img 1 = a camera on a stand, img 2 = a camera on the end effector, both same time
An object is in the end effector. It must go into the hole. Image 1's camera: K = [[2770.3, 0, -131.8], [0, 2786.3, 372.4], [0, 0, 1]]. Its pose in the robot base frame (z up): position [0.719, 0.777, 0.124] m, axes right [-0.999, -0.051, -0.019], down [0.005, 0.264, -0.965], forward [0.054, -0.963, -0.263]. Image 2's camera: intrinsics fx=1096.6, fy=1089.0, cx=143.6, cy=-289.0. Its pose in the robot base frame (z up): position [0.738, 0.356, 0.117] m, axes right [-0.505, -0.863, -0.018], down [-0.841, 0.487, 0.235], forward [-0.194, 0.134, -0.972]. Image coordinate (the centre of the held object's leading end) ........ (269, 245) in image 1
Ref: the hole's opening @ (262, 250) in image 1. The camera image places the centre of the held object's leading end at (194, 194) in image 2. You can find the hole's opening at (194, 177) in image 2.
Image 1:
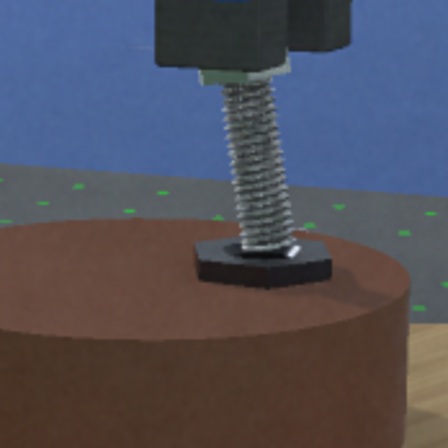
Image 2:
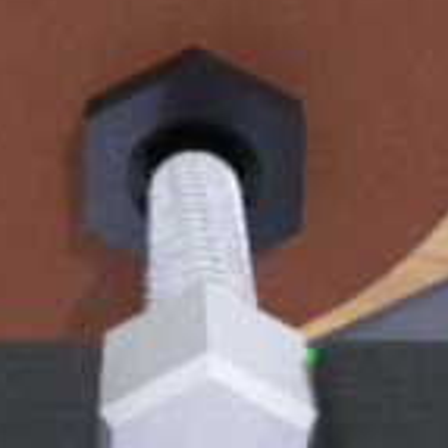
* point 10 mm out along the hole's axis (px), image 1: (263, 181)
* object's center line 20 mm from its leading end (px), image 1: (249, 107)
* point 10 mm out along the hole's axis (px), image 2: (197, 261)
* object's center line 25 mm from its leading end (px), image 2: (204, 395)
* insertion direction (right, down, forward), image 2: [0.02, -0.23, 0.97]
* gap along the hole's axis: 0.8 mm
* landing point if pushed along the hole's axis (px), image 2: (194, 188)
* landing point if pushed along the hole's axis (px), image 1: (269, 251)
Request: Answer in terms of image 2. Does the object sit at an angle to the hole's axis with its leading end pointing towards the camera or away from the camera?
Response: away
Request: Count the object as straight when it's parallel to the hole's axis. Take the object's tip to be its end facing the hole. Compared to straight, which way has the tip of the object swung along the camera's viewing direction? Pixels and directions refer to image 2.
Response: Away from the camera
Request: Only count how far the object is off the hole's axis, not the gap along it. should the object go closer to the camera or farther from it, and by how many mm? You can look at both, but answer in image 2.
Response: closer to the camera, 1.1 mm
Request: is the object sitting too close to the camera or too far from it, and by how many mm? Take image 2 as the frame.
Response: too far from the camera, 1.1 mm
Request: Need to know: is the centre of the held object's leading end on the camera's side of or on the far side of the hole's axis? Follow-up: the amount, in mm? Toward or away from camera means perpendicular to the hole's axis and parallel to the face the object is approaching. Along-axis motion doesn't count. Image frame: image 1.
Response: camera's side, 0.5 mm
